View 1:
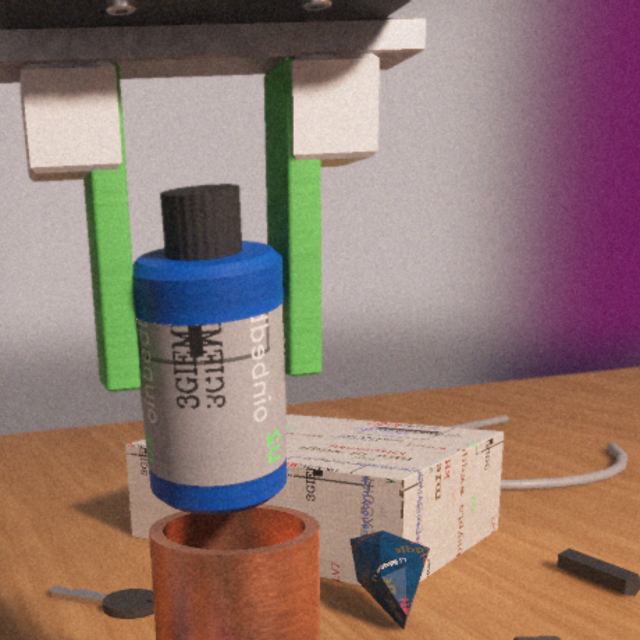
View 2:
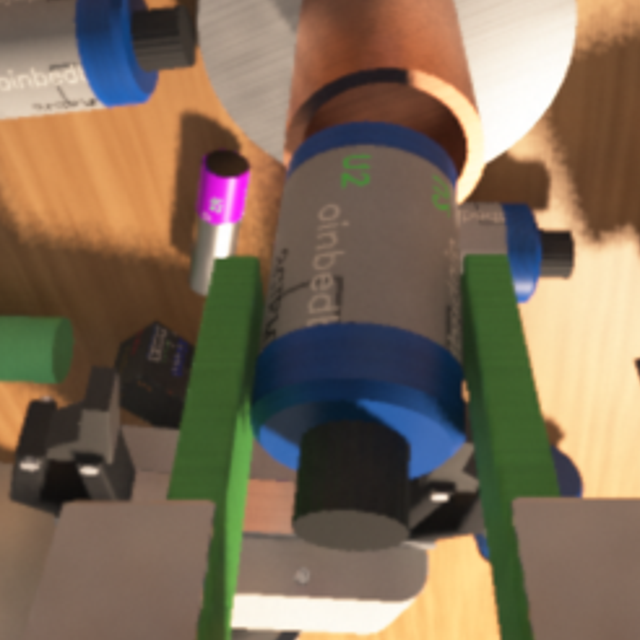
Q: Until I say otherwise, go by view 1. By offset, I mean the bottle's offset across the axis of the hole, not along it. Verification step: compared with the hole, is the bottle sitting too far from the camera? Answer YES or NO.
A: YES

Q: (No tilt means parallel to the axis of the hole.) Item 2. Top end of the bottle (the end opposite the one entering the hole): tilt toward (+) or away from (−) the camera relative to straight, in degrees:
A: 10.3°

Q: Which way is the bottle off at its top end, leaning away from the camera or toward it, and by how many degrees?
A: Toward the camera, 10.3°

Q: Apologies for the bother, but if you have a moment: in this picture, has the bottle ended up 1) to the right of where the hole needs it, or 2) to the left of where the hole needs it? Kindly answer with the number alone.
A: 2

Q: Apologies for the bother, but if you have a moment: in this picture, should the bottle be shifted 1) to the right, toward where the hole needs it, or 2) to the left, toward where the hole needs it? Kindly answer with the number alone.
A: 1
